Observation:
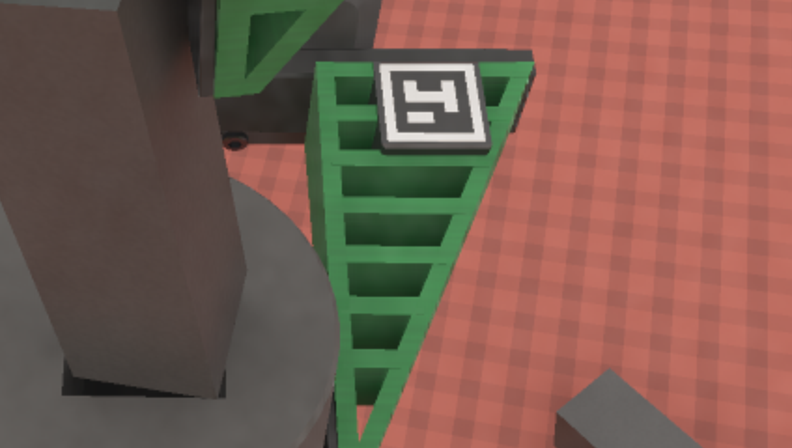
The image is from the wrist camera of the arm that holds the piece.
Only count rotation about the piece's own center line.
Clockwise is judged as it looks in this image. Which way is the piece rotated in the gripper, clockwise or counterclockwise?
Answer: clockwise
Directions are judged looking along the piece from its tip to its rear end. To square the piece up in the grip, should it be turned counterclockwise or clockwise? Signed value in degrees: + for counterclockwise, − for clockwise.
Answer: -20
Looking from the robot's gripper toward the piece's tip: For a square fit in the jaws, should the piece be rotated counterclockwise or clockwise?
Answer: counterclockwise
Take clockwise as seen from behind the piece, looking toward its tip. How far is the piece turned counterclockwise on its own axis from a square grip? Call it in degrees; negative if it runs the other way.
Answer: -20
